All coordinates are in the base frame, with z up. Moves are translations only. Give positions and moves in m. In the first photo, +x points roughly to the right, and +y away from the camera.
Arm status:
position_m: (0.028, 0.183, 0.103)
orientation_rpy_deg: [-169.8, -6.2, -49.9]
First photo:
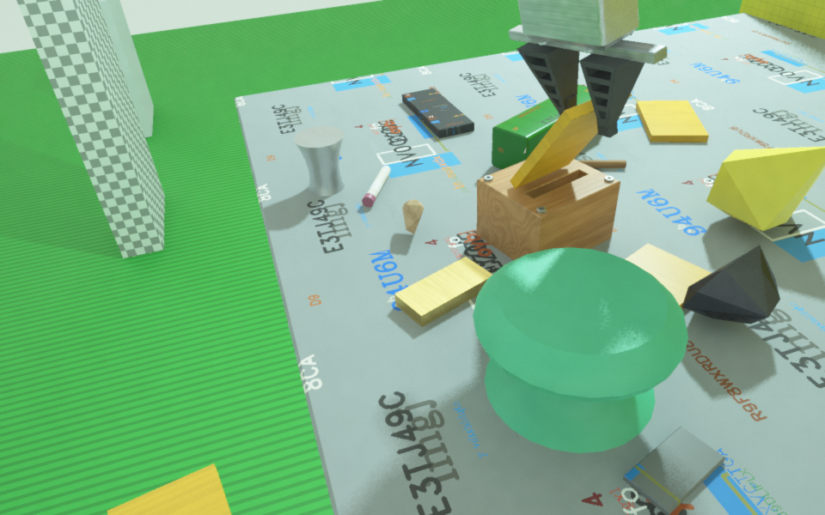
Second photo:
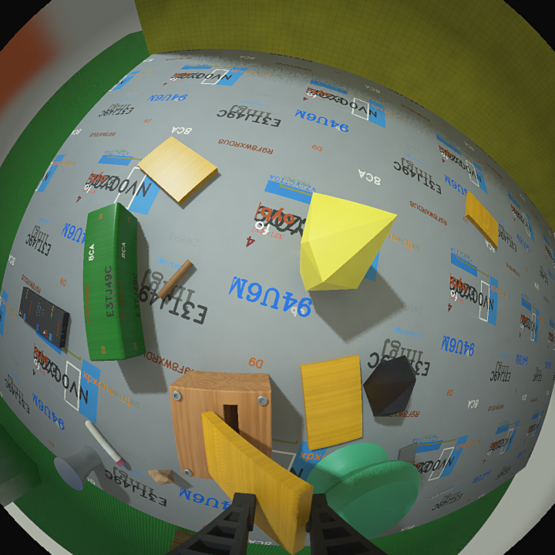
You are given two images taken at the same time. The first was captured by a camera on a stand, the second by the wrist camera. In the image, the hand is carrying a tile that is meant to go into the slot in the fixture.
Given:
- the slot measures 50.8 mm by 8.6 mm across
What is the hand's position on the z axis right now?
0.103
